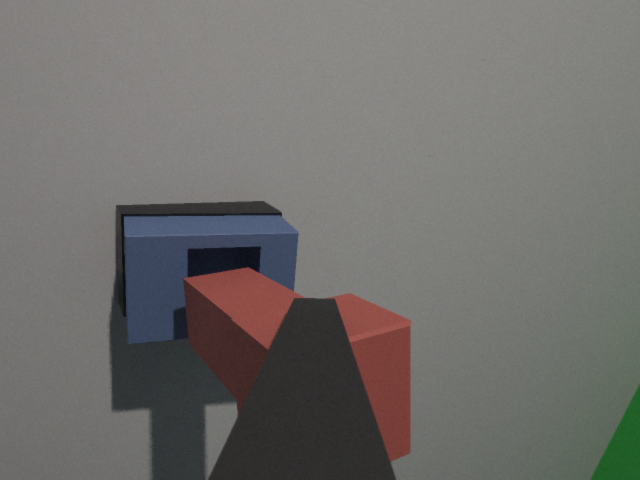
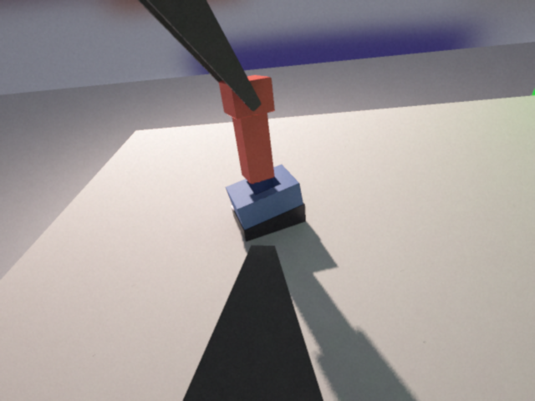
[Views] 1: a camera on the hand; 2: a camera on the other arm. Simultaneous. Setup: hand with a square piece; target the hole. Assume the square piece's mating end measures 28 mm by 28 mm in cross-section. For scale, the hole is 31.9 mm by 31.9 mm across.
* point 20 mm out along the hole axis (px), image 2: (259, 168)
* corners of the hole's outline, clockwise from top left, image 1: (187, 248), (260, 246), (257, 311), (186, 317)
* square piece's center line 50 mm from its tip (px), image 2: (251, 132)
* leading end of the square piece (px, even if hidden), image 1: (218, 304)
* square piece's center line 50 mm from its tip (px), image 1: (268, 344)
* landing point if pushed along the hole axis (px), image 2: (260, 186)

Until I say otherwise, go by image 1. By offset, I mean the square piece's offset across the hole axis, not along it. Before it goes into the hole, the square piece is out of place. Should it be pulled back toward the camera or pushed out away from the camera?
Pulled back

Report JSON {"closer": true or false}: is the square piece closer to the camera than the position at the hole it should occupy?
{"closer": false}

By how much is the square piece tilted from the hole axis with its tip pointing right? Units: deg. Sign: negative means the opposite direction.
-11
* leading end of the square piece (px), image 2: (258, 176)
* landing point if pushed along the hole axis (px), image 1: (213, 291)

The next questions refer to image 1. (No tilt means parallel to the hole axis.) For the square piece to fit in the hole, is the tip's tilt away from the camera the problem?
Yes

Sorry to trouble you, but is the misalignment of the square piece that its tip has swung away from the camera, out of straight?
Yes
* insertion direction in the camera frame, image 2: [0.21, 0.76, 0.62]
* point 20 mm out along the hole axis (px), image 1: (233, 299)

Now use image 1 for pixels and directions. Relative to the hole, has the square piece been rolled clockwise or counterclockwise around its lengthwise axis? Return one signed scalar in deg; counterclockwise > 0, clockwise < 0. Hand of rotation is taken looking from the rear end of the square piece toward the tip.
4

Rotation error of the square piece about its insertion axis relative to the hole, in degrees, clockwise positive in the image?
-4
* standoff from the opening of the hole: 13 mm
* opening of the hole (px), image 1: (224, 281)
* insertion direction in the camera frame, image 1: [-0.36, -0.29, 0.89]
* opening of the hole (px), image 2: (263, 182)

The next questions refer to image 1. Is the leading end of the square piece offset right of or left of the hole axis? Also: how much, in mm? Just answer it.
left, 6 mm

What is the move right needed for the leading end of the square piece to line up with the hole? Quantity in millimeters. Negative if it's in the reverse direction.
6
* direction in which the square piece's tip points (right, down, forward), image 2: [0.12, 0.87, 0.47]
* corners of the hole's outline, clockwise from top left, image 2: (246, 181), (270, 171), (281, 184), (255, 195)

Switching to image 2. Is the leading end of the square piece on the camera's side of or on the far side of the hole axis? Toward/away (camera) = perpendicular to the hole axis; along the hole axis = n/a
camera's side

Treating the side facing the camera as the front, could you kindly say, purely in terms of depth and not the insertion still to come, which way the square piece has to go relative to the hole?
Toward the back

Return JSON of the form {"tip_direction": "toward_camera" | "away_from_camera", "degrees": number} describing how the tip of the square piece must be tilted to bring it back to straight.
{"tip_direction": "away_from_camera", "degrees": 9}

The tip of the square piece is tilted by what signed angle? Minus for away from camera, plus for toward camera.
+9°
